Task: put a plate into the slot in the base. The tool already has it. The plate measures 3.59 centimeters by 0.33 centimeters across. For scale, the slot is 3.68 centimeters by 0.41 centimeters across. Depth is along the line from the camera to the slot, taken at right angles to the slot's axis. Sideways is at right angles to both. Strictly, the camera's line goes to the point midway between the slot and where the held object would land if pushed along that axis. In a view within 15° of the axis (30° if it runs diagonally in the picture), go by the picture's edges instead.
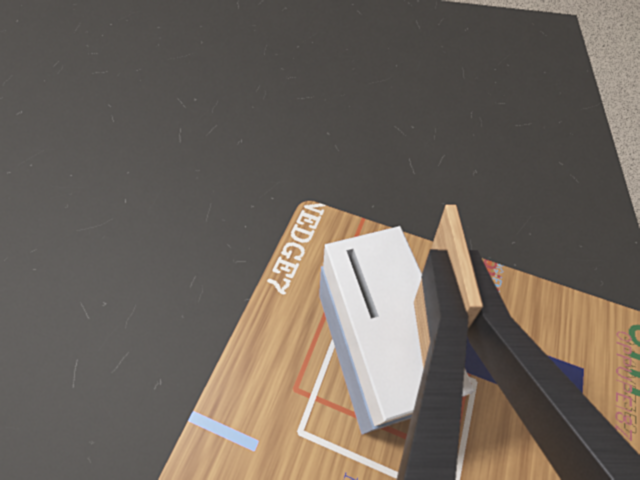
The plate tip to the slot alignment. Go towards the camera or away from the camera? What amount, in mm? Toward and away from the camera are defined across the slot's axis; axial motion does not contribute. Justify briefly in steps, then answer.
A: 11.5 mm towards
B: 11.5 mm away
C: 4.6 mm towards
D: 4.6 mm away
Bottom at (422, 339), slot at (361, 281)
Gap along the axis ≈ 4.0 mm
Pushed straight in, it lands at (420, 341)
Its miss has a component of 23.3 px towards the camera
Scale that way ≈ 2.02 px/mm
Offset = 23.3 / 2.02 = 11.5 mm
Answer: B
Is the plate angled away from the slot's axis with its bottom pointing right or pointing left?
Right
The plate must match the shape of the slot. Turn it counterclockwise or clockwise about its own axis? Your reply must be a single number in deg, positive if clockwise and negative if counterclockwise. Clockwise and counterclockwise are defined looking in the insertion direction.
-17
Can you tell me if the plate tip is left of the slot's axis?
No
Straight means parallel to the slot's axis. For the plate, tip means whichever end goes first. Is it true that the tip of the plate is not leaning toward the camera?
No
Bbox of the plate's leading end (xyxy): [413, 302, 432, 381]
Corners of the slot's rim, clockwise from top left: (345, 250), (353, 248), (379, 316), (370, 318)
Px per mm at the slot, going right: 2.1
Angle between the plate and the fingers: 81 deg
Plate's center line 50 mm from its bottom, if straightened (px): (461, 298)
